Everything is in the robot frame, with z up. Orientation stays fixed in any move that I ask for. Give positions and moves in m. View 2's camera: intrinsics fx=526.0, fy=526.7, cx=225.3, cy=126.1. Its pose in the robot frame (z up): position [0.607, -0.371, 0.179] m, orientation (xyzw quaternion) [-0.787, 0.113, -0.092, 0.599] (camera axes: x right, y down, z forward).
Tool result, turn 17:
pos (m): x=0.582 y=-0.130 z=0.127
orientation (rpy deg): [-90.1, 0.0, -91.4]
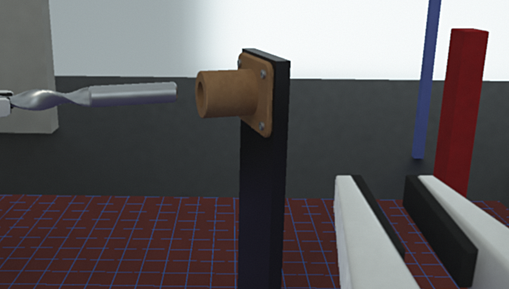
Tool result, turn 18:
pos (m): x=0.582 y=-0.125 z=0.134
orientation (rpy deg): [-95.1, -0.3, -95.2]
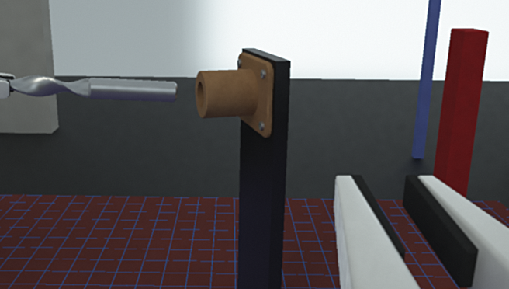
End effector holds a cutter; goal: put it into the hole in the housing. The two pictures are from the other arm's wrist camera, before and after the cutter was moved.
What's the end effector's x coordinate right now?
0.582
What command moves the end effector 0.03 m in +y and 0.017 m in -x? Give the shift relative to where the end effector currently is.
x=-0.017 y=0.030 z=0.000
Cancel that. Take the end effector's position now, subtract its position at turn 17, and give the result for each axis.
x=0.000 y=0.005 z=0.007
